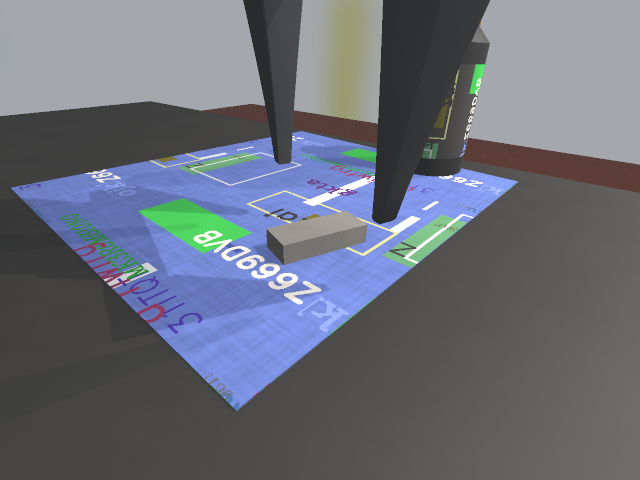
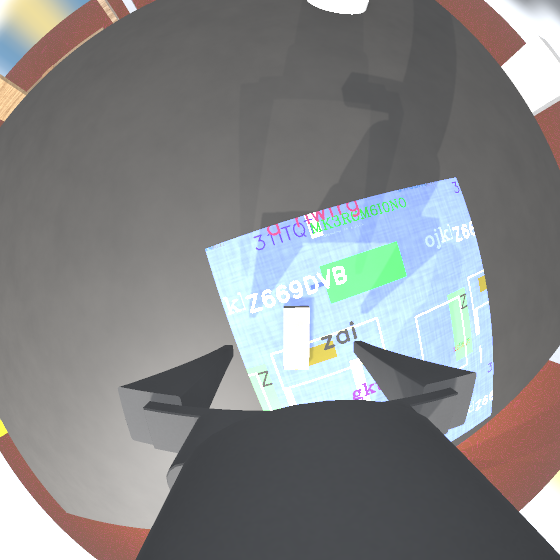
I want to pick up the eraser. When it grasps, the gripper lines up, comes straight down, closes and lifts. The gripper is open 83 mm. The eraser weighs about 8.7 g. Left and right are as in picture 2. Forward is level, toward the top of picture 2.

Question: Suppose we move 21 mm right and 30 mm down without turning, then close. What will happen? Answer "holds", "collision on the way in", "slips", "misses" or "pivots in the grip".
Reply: holds
